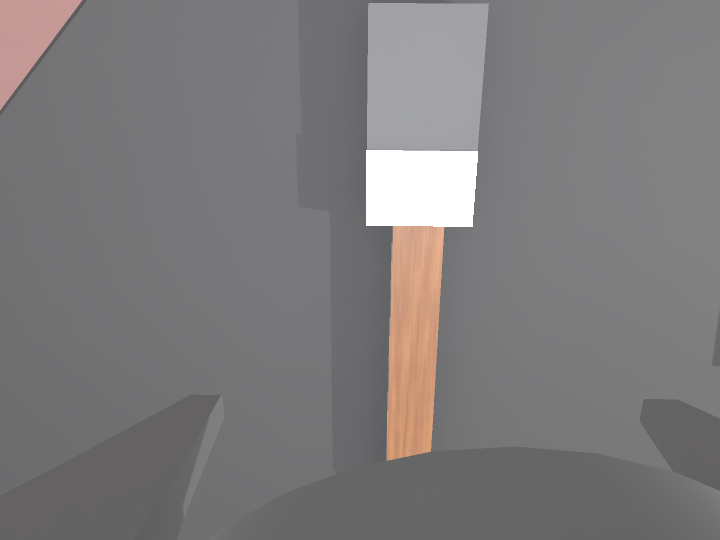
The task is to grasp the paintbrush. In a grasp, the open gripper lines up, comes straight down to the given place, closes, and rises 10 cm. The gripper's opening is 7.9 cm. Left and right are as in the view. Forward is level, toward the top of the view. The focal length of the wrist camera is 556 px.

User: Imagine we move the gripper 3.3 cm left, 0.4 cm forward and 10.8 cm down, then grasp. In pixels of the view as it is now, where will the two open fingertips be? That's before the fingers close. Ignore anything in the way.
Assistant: [211, 231] and [423, 231]

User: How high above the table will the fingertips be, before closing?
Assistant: 0.3 cm

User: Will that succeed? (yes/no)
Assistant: no
